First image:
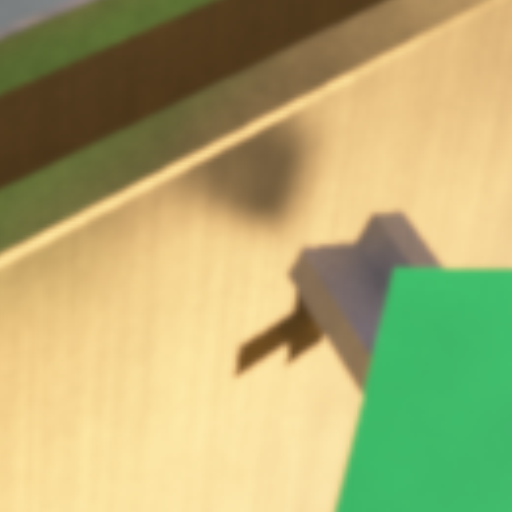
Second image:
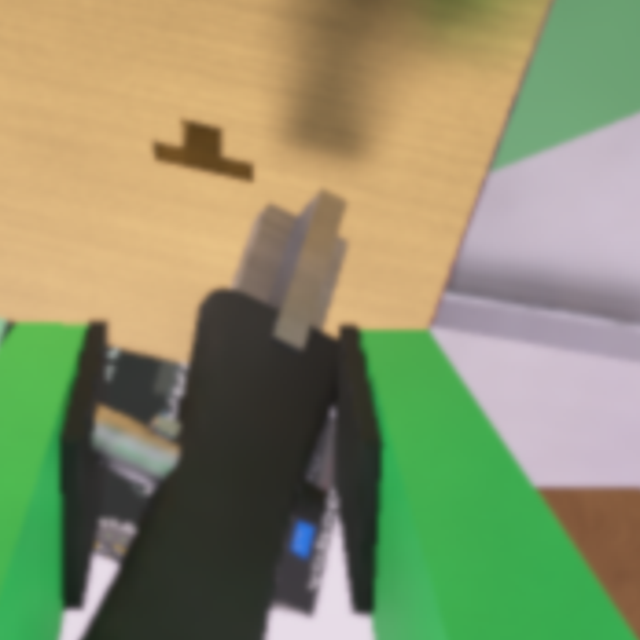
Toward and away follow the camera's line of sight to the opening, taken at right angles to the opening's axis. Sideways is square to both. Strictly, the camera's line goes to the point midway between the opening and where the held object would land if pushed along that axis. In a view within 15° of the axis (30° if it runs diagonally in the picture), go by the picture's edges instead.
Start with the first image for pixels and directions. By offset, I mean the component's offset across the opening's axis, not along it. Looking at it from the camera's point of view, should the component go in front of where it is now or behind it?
behind
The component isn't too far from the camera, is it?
No, it isn't.
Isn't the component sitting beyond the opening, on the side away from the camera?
No
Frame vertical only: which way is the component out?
Toward the top
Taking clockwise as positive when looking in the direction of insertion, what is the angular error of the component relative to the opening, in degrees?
19.7°
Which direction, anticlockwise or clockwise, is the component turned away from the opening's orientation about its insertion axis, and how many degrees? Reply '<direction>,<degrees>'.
clockwise,19.7
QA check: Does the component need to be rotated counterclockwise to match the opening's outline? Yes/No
Yes
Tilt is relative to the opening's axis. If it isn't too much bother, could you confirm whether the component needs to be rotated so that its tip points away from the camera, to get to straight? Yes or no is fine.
No
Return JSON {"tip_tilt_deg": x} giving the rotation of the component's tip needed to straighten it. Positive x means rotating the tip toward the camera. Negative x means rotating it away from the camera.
{"tip_tilt_deg": 4.2}
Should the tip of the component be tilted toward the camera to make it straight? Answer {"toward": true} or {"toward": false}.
{"toward": true}
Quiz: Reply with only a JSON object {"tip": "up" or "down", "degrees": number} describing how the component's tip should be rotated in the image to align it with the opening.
{"tip": "down", "degrees": 10.8}
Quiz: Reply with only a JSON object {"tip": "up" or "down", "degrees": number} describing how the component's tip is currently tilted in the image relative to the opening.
{"tip": "up", "degrees": 10.8}
